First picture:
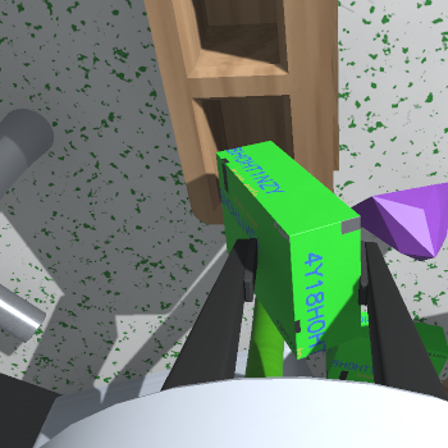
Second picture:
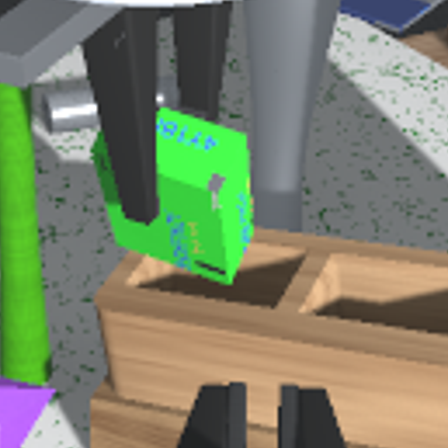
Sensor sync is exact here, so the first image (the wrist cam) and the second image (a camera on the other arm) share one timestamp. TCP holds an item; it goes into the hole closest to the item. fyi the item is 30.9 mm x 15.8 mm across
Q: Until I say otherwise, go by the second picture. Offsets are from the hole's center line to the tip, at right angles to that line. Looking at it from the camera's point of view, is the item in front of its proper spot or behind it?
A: behind
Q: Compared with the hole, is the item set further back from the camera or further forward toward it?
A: Further back
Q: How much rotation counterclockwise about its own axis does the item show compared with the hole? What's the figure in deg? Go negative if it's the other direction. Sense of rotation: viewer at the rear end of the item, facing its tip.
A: -3.2
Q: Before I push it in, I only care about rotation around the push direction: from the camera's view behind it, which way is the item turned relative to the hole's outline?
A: Clockwise
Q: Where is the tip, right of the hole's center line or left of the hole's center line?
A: left
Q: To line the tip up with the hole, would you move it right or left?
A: right
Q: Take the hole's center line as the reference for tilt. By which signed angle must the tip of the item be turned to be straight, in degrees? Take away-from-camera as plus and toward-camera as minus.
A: -30.1°
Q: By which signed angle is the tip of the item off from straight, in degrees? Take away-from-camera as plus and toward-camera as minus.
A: +30.1°
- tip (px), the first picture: [248, 197]
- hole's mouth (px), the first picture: [248, 158]
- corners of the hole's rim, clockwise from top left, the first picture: [200, 104], [282, 101], [291, 205], [219, 207]
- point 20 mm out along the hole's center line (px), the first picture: [241, 207]
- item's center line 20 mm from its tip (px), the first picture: [276, 229]
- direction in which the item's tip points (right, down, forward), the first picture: [-0.40, -0.35, 0.85]
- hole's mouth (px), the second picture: [217, 267]
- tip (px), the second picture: [185, 238]
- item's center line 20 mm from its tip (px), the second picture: [178, 201]
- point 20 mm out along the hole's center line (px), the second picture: [208, 200]
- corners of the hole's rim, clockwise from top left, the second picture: [169, 235], [300, 253], [270, 302], [134, 281]
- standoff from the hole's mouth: 0.7 cm
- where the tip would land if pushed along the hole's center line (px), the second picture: [189, 262]
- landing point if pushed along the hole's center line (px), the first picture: [250, 180]
